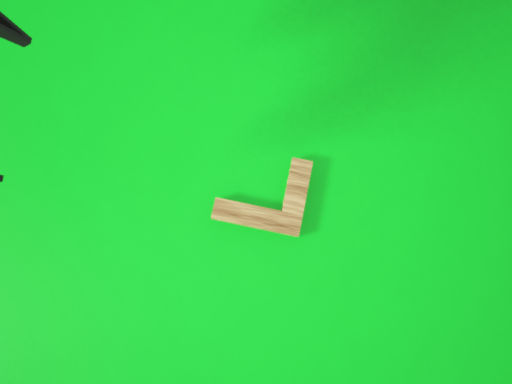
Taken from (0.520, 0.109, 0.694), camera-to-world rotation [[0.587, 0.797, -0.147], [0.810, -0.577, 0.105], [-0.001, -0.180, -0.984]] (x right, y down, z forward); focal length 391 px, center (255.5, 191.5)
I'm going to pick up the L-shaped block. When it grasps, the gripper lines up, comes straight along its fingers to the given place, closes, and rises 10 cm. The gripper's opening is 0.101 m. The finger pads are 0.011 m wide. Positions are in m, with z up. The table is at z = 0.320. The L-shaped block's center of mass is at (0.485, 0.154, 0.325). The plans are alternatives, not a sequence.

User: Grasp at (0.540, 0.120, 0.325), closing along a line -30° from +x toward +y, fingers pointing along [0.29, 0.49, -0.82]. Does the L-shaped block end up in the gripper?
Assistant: No

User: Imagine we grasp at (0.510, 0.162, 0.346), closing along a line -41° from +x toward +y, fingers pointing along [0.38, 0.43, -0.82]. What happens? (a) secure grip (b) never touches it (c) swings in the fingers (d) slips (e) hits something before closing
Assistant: b

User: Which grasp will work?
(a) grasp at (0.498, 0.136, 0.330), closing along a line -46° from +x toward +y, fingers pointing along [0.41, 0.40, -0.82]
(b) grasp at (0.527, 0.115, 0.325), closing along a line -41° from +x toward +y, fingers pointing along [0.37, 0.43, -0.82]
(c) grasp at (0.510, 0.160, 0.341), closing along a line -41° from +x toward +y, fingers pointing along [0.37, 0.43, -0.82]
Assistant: (a)

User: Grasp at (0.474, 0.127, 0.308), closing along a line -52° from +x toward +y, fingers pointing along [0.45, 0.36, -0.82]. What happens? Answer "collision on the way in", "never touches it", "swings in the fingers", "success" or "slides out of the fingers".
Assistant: collision on the way in
